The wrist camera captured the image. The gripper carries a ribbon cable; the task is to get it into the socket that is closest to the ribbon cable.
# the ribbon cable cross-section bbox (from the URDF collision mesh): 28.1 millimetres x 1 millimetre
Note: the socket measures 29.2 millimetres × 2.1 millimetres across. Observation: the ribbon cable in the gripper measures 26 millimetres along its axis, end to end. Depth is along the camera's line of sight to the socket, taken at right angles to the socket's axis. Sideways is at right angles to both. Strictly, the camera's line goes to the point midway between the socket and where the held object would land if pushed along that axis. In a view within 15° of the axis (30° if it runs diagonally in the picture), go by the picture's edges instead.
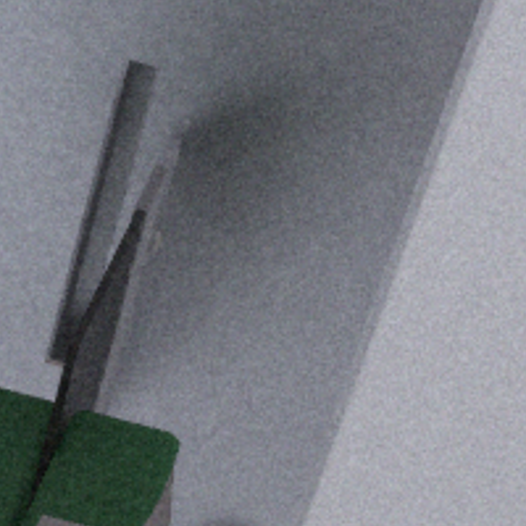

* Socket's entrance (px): [99, 222]
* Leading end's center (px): [136, 284]
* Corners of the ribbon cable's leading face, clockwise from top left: [168, 139], [181, 143], [106, 418], [94, 415]
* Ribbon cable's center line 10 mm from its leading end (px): [100, 363]
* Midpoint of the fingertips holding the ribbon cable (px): [55, 463]
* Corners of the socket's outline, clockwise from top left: [128, 62], [155, 71], [73, 368], [48, 360]
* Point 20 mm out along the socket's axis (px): [6, 382]
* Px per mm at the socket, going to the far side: 10.6
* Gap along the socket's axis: 0.7 mm
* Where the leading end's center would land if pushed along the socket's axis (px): [138, 279]
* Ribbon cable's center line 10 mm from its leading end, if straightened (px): [97, 362]
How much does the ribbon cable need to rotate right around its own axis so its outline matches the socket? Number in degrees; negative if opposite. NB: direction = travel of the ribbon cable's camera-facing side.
1
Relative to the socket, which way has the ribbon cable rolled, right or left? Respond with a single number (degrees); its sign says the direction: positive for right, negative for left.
-1
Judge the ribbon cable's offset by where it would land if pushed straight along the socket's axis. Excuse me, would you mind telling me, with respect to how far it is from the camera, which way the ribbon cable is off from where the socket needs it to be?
Too far from the camera
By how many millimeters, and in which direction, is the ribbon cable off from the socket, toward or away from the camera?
3.4 mm away from the camera
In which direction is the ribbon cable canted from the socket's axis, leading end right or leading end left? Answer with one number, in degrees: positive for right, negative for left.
-1
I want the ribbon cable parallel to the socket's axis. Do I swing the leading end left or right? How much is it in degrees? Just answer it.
1° right
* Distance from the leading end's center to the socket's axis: 5.9 mm
